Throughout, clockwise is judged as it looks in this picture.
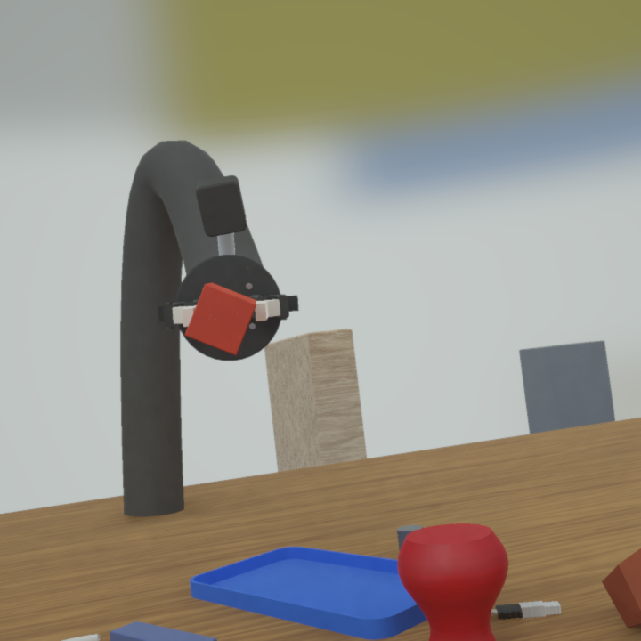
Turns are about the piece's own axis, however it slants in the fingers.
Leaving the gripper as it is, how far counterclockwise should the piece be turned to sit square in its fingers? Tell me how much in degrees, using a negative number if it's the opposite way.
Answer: 26
